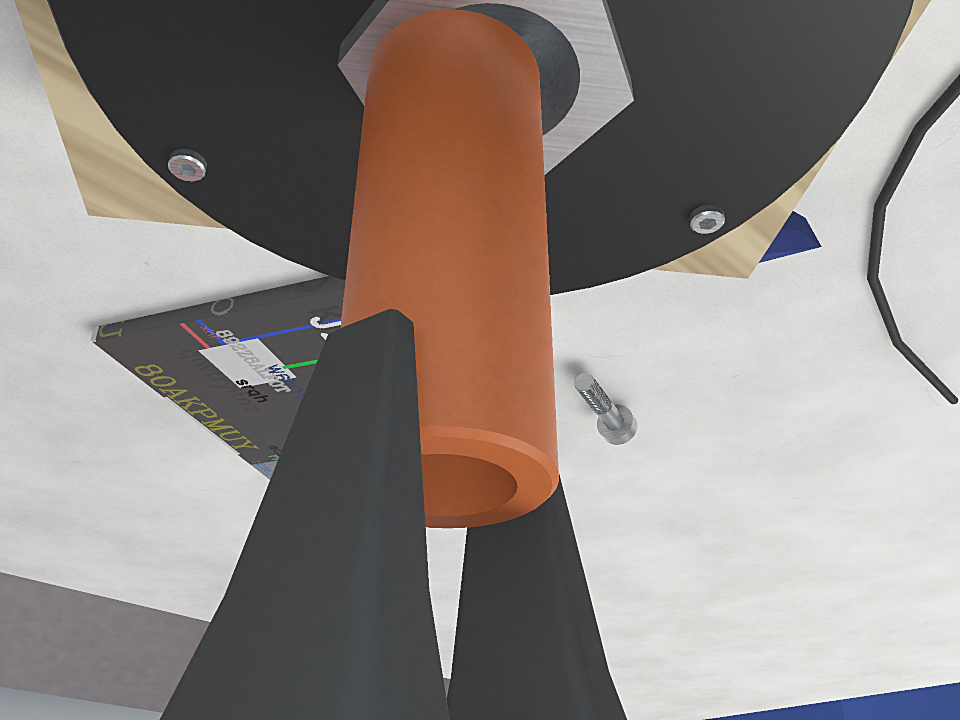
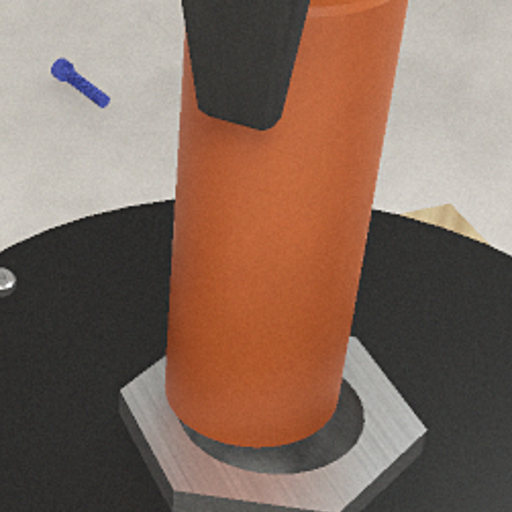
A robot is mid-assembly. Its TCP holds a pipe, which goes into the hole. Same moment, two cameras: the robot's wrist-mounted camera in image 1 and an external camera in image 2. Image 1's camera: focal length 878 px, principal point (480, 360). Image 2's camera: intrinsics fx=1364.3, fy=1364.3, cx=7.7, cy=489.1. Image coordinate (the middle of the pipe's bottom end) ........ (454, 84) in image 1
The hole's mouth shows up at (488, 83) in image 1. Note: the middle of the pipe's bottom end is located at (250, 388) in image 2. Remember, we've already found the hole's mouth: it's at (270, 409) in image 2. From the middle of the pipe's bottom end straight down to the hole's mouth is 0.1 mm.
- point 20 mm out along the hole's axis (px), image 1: (488, 179)
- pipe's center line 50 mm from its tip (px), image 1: (445, 362)
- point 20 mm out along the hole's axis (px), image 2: (284, 302)
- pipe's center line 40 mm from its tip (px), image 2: (277, 157)
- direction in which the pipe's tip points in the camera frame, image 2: [0.04, 0.71, 0.71]
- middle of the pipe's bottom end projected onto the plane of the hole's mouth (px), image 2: (250, 389)
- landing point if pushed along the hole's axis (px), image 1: (454, 83)
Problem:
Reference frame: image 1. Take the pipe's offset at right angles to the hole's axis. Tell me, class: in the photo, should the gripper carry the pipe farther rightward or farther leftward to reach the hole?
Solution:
It should carry it farther rightward.
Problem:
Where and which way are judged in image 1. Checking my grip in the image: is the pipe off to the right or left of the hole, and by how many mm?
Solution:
Left, 5.3 mm
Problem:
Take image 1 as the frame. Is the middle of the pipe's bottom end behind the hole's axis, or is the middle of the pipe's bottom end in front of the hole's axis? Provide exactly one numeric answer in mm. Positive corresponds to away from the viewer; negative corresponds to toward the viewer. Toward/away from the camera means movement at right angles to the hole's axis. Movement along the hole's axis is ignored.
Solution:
0.2
